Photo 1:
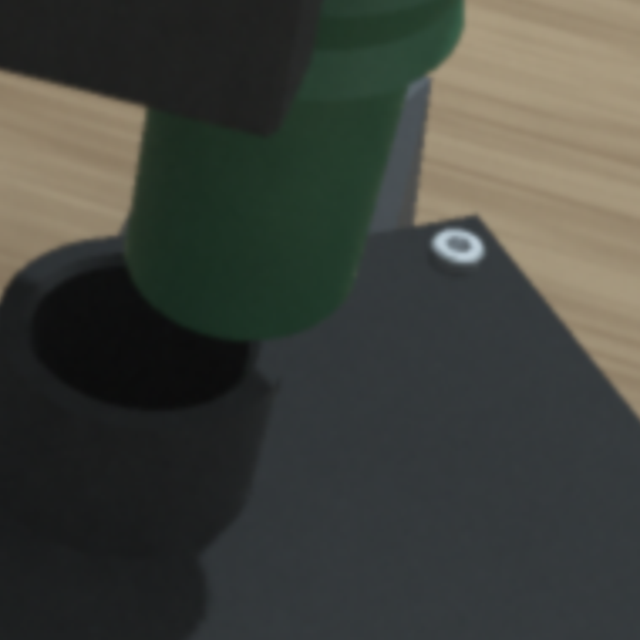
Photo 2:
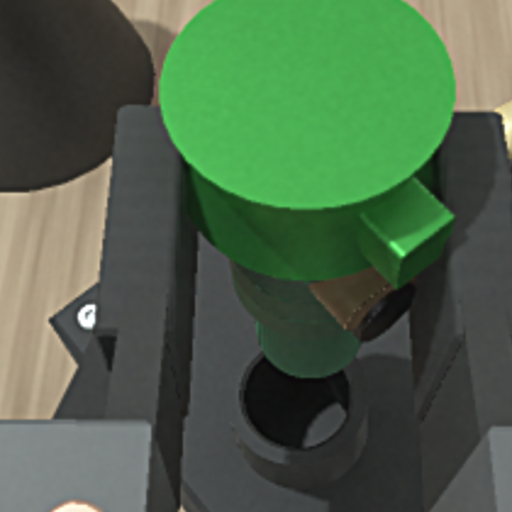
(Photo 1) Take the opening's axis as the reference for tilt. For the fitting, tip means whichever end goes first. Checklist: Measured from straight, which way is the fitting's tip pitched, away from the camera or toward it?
The tip is pitched 2° away from the camera.
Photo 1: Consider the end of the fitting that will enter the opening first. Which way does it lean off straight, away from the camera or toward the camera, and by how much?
Away from the camera, 2°
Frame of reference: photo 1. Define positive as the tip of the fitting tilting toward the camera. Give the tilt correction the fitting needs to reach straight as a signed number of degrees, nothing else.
2
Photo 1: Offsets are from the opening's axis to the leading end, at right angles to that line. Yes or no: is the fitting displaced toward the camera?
Yes
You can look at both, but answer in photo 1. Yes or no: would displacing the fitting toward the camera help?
No
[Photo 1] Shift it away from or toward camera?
Away
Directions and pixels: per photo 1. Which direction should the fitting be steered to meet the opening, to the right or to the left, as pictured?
It should be steered to the left.
